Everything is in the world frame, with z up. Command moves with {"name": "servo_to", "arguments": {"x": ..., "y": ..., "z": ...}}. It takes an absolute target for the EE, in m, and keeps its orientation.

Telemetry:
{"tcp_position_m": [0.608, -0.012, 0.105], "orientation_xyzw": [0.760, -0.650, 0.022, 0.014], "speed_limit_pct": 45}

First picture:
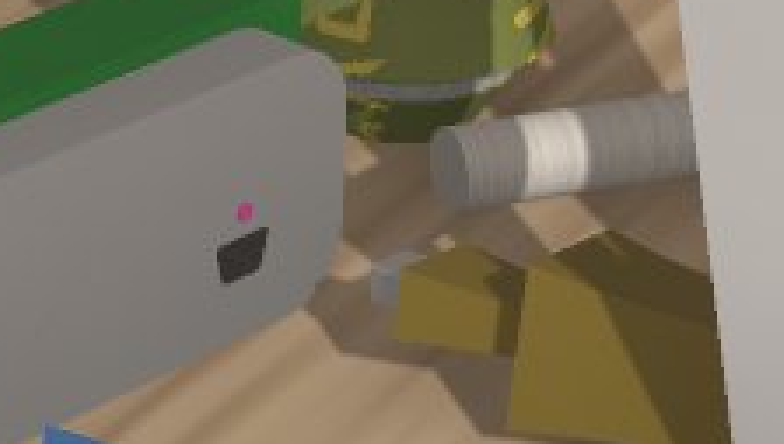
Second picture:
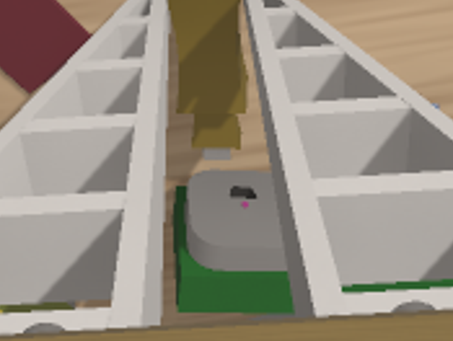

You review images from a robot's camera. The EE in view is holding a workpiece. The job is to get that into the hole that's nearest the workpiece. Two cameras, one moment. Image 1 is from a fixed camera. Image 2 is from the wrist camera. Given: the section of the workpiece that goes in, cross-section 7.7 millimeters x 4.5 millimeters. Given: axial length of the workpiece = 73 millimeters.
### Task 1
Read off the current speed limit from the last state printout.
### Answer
45%
